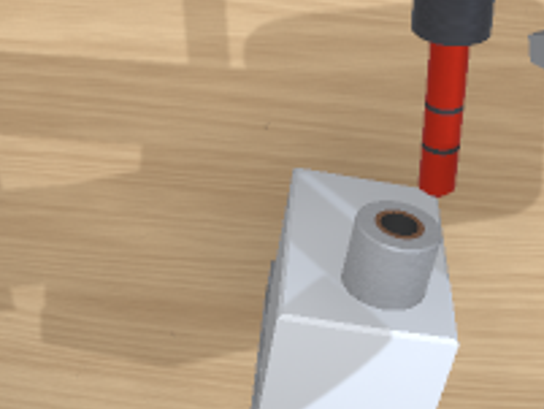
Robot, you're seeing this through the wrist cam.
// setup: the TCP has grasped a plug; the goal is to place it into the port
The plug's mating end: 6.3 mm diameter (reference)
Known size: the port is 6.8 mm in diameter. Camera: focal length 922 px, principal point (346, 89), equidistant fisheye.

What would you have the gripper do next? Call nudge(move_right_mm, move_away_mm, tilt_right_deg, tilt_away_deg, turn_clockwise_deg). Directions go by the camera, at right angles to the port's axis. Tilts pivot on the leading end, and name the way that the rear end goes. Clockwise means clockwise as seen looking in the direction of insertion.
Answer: nudge(-4.5, -0.1, 8, 5, 0)
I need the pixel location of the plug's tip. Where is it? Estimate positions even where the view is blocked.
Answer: (436, 189)
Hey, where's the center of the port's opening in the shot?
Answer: (399, 224)
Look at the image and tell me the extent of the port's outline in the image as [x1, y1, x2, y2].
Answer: [380, 213, 418, 235]
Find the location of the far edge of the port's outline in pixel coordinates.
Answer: (402, 214)
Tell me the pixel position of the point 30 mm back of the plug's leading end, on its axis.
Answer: (451, 29)
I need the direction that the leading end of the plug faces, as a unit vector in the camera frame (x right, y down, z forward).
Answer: [-0.03, 0.88, 0.48]
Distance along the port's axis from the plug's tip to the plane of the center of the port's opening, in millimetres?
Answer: 9 mm
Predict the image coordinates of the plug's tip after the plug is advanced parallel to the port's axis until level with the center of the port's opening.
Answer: (424, 230)
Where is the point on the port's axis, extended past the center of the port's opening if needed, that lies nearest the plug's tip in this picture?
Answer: (410, 183)
